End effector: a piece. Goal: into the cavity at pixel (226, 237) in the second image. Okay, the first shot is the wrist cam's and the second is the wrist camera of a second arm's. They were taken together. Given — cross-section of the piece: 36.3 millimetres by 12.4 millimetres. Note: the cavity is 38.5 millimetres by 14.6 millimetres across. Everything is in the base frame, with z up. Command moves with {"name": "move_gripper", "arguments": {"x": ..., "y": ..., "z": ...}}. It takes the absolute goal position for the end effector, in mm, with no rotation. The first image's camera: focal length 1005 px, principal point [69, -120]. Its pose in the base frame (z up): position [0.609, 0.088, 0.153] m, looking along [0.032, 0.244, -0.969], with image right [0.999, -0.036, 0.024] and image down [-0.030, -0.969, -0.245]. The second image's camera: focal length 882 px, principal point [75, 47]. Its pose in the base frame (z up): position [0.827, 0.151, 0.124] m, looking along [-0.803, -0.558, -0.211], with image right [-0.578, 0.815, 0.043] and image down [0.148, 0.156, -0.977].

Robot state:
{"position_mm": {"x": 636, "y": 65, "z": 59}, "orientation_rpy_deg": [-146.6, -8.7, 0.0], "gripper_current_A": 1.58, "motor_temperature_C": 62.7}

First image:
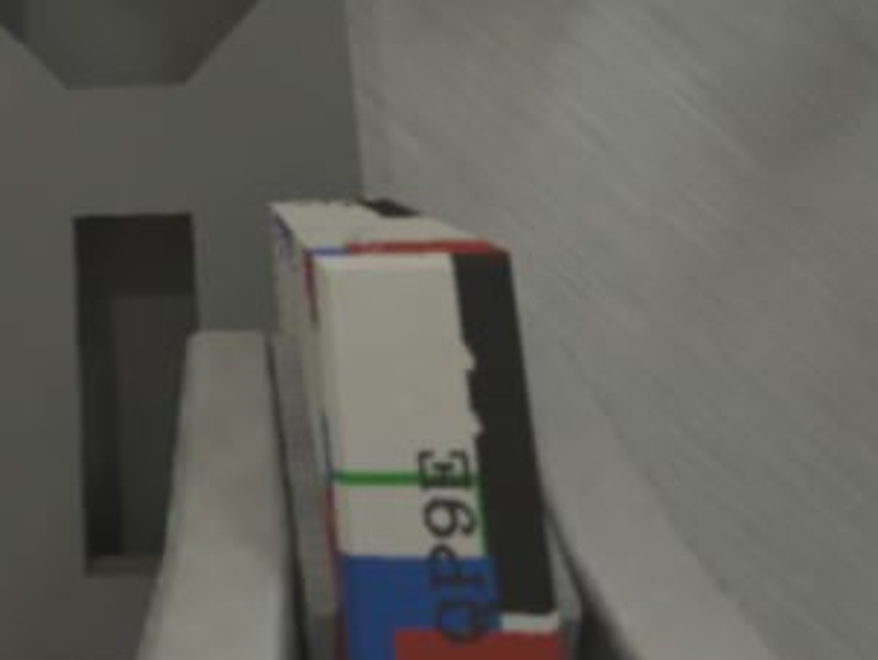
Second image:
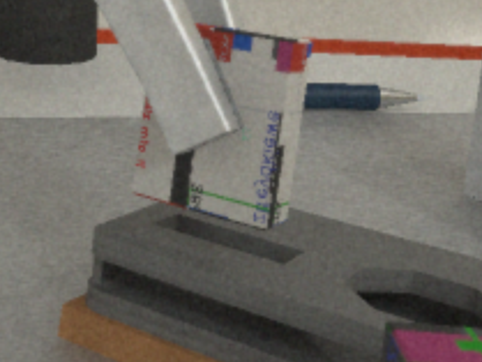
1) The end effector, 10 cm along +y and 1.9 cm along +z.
{"name": "move_gripper", "arguments": {"x": 636, "y": 165, "z": 78}}
